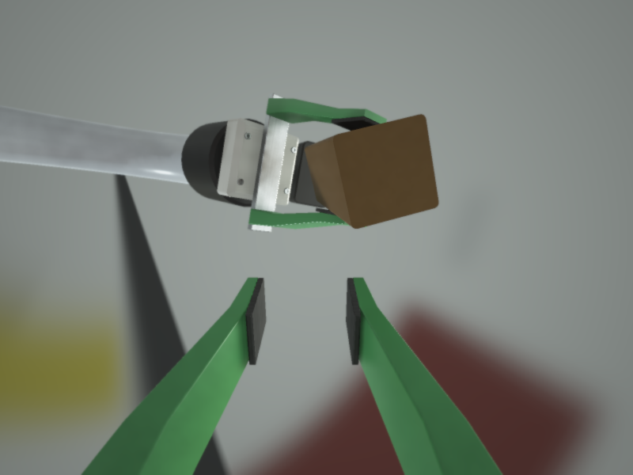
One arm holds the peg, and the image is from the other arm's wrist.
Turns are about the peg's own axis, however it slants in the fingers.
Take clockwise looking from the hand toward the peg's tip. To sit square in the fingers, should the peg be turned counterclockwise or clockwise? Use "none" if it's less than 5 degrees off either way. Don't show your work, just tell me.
counterclockwise

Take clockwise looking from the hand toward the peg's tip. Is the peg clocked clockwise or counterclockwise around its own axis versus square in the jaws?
clockwise

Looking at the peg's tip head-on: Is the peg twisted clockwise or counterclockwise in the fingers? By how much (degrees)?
counterclockwise, 24 degrees
